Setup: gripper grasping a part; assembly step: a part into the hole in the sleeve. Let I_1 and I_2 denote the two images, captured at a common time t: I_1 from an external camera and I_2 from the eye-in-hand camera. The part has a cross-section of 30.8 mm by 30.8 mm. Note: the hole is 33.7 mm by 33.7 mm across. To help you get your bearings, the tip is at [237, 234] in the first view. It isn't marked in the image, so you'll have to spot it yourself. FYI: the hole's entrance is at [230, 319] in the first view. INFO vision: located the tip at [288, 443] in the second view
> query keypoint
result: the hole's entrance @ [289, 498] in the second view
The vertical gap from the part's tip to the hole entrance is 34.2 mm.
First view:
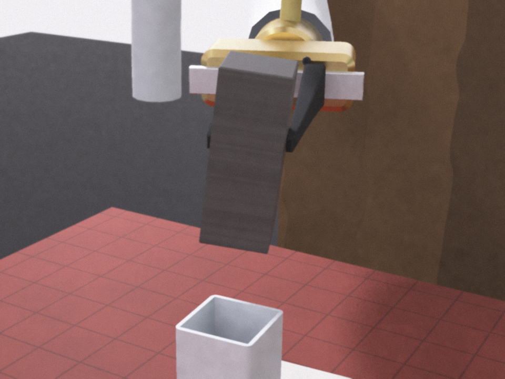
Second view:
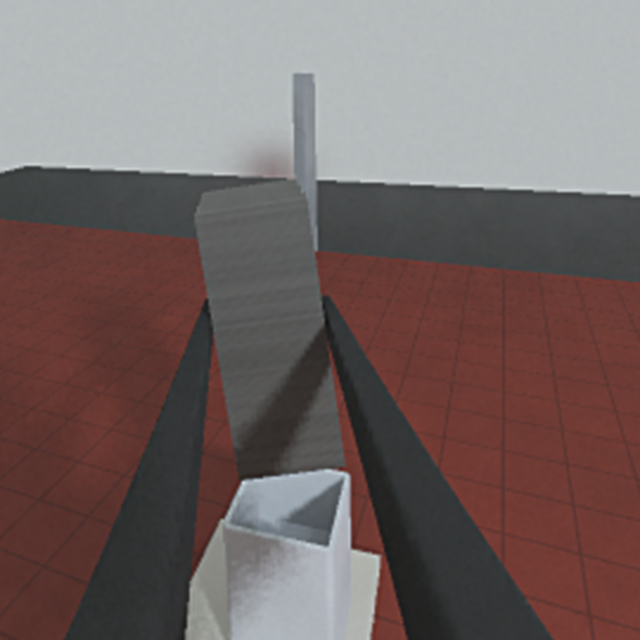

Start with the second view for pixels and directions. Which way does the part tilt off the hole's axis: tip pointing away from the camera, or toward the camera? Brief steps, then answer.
Tip at [288, 443]
50 mm back along its center line: [264, 291]
If it were straight, that would be at [284, 292]
The difference has a component of 2.2 px away from the camera
At about 1.31 px/mm, that's 2.2 / 1.31 = 1.7 mm
Its rear end leans asin(1.7 / 50) = 2° that way, so its tip points toward the camera
So: Toward
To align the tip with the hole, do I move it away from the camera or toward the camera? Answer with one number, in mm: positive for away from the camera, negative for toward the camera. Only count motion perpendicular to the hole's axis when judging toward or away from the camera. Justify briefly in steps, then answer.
The second view: tip at [288, 443], hole at [289, 498]
The first view: tip at [237, 234], hole at [230, 319]
Let g be the gap along the axis, d the offset away from the second view's camera, and s the offset to the right in the second view
s ≈ 0.2 mm
In the second view it looks 15.1 mm out along the axis: 0.77 g + 0.64 d = 15.1
In the first view it looks 38.2 mm out along the axis: 0.88 g - 0.46 d + 0.09 s = 38.2
Solving: g = 34.2 mm, d = -17.6 mm
So: 17.6
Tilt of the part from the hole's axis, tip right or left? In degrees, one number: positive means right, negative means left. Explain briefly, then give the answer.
Tip at [288, 443]
50 mm back along its center line: [264, 291]
If it were straight, that would be at [284, 292]
The difference has a component of 19.7 px left
At about 3.34 px/mm, that's 19.7 / 3.34 = 5.9 mm
Its rear end leans asin(5.9 / 50) = 7° that way, so its tip points right
So: 7
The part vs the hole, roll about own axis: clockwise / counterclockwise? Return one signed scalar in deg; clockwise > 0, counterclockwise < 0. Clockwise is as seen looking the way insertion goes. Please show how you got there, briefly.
Across its tip, its midline runs from [241, 449] to [335, 436]
Matched to the hole, that would run from [244, 440] to [335, 446]
So it's rolled about 19° counterclockwise
So: -19
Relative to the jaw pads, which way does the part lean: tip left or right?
Right
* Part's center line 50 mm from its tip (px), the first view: [251, 131]
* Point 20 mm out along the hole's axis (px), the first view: [230, 278]
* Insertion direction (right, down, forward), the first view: [-0.01, 0.94, 0.34]
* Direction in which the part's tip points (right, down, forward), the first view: [-0.12, 0.91, 0.39]
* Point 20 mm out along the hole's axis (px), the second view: [288, 447]
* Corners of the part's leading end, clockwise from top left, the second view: [242, 422], [328, 410], [343, 467], [241, 481]
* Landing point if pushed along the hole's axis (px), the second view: [291, 538]
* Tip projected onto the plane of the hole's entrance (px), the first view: [237, 301]
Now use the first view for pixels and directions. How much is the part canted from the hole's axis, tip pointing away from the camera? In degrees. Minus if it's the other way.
3
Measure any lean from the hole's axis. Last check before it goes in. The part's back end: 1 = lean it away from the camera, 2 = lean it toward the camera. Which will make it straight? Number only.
1
